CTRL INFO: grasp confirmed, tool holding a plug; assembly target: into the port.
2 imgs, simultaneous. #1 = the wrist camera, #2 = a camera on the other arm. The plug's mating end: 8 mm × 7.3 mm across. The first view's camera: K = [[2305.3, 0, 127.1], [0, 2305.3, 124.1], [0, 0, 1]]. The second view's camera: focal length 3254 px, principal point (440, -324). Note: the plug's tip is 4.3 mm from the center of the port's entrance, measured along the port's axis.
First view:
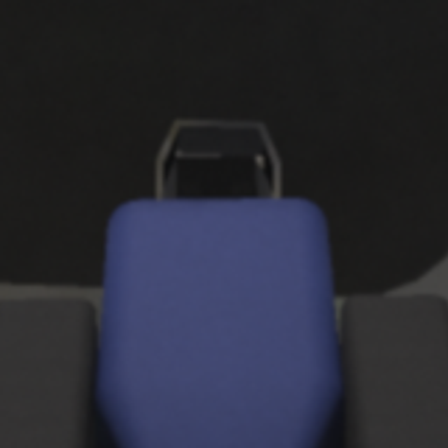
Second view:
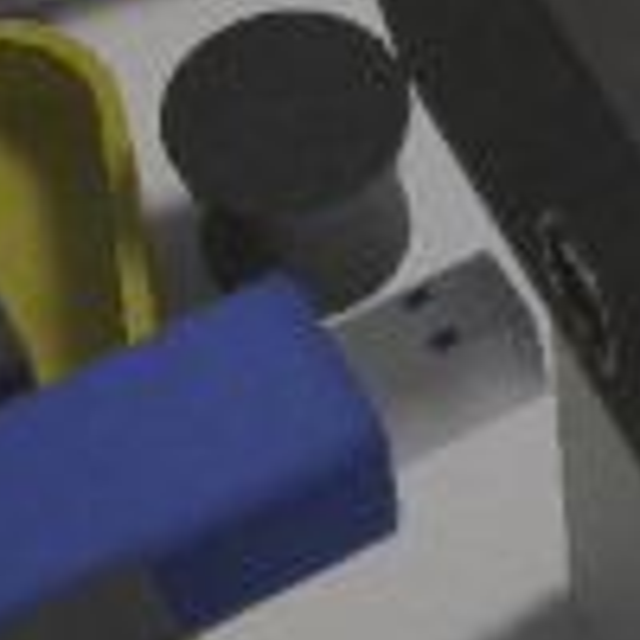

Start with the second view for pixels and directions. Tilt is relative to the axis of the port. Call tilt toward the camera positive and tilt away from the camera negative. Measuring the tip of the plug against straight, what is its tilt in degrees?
-2°
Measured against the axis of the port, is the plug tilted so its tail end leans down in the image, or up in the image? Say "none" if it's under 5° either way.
none
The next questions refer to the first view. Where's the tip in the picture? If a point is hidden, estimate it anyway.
(216, 199)
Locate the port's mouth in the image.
(218, 172)
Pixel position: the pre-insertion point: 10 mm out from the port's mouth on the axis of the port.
(212, 235)
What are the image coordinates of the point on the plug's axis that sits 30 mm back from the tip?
(219, 419)
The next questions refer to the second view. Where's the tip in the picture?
(514, 313)
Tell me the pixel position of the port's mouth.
(576, 284)
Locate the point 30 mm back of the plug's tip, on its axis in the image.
(76, 532)
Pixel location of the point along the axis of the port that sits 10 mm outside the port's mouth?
(432, 349)
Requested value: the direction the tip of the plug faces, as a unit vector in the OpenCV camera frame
[0.88, -0.38, 0.30]
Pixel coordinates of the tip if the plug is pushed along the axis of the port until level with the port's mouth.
(576, 285)
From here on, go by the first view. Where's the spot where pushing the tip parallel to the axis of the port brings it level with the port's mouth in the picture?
(219, 172)
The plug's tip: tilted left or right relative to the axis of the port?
left
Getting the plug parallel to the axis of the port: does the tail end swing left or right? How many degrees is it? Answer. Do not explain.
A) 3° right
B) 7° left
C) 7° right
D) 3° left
D
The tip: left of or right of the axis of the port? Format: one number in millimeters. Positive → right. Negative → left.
0.1
